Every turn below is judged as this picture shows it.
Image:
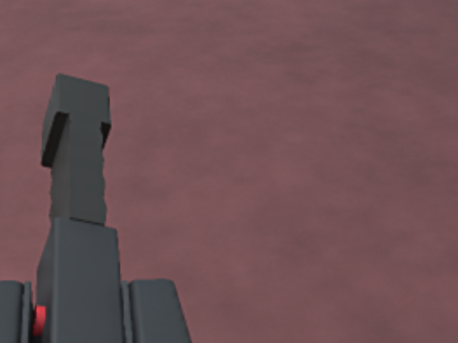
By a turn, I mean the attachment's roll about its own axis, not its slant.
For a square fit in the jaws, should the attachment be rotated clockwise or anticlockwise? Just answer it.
anticlockwise
